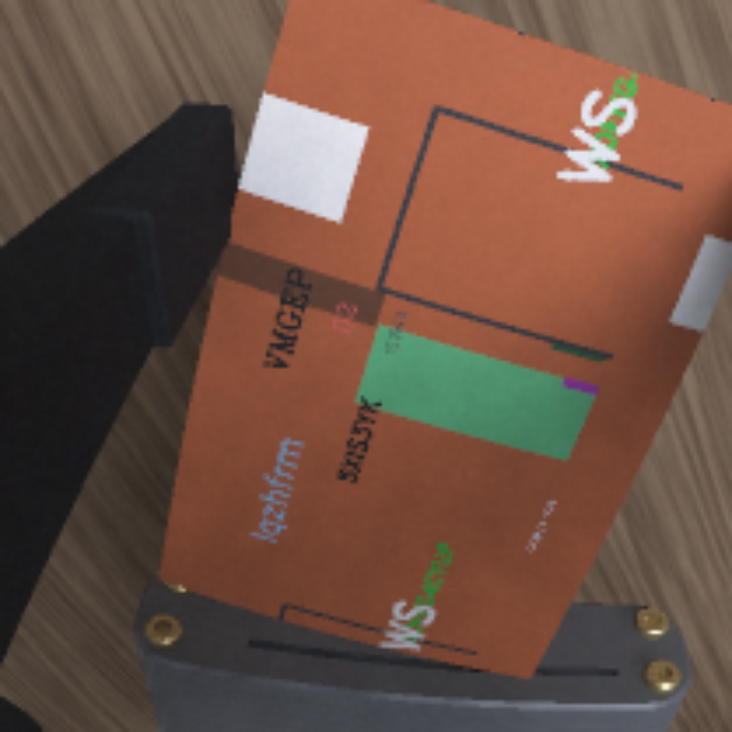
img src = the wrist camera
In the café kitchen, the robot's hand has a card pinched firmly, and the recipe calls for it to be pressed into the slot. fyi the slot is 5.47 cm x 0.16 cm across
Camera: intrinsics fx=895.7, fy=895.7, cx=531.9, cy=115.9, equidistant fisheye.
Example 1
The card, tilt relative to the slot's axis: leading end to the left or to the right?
Left

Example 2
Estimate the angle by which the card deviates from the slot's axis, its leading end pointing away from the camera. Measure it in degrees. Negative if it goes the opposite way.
-6

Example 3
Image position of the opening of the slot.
(434, 664)

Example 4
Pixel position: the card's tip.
(345, 636)

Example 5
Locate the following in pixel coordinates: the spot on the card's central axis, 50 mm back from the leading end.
(447, 347)

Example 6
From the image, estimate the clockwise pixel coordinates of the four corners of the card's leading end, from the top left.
(169, 579), (520, 674), (520, 678), (168, 583)

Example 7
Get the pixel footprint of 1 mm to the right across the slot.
6.9

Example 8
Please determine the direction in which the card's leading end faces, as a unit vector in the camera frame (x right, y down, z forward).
[-0.33, 0.92, 0.20]

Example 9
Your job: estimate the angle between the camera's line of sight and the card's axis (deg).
43 deg

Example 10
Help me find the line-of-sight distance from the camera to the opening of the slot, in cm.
13.9 cm

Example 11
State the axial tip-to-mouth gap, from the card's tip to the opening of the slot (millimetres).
7.0 mm

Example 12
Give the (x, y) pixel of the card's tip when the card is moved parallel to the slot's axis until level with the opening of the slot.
(344, 663)

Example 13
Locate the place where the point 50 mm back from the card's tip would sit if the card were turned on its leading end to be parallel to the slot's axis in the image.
(356, 355)

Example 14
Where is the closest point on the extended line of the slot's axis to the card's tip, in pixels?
(438, 637)
